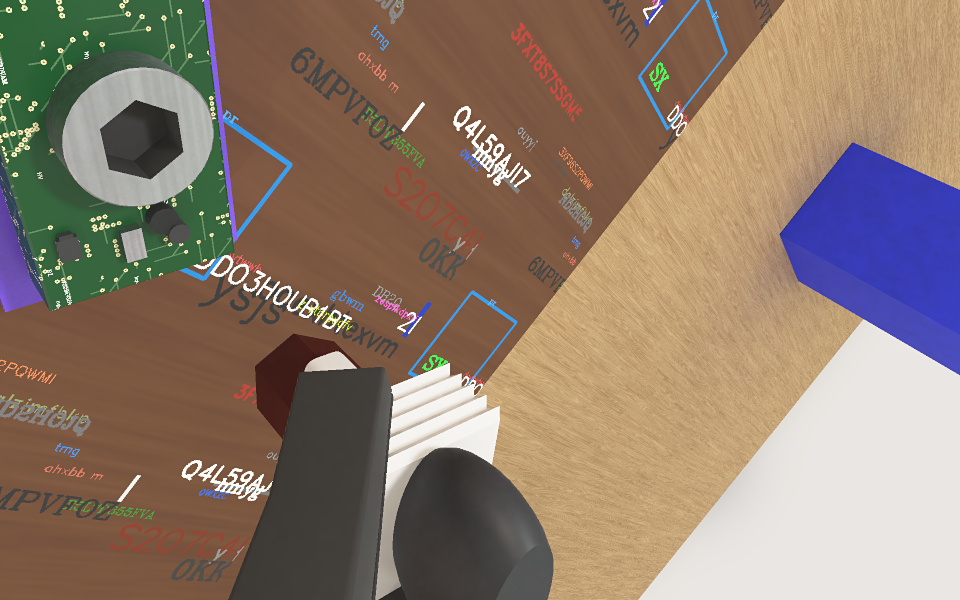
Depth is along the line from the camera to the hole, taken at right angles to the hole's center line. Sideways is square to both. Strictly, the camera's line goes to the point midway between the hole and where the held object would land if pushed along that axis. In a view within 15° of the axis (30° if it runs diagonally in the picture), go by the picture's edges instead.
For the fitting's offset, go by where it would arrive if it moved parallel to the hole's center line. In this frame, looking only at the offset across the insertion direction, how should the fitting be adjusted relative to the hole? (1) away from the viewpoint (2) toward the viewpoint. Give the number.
2
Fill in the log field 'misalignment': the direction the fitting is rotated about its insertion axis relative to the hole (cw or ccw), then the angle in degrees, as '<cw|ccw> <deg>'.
cw 4
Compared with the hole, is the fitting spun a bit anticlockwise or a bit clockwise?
clockwise
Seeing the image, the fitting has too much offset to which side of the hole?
The left
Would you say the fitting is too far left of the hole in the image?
Yes
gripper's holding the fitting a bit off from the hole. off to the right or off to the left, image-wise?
to the left
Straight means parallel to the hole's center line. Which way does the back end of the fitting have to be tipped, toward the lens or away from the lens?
Away from the lens
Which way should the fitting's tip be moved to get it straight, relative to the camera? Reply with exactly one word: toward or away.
toward
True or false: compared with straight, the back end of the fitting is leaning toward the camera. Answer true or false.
true
